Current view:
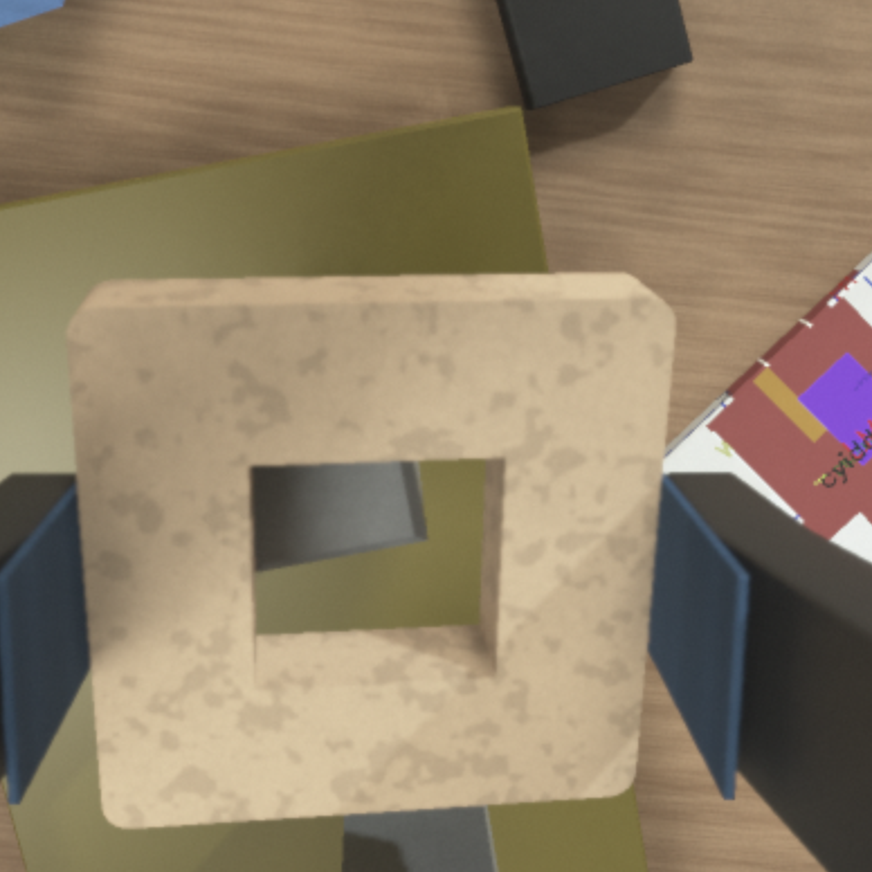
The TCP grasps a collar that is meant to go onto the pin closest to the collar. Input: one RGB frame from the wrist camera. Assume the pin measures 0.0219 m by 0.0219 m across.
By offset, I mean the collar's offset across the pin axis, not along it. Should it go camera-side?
Yes.
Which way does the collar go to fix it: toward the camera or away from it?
Toward the camera, 4 mm.
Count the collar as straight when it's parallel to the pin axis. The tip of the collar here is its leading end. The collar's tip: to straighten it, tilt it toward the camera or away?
Away, by 6.1°.
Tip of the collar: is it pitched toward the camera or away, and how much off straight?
Toward, 6.1°
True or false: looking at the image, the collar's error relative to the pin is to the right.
True
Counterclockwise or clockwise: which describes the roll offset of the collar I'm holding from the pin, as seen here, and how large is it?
Clockwise, 11.0°.
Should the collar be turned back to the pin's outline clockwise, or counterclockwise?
counterclockwise
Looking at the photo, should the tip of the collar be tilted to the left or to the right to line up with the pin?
To the right.
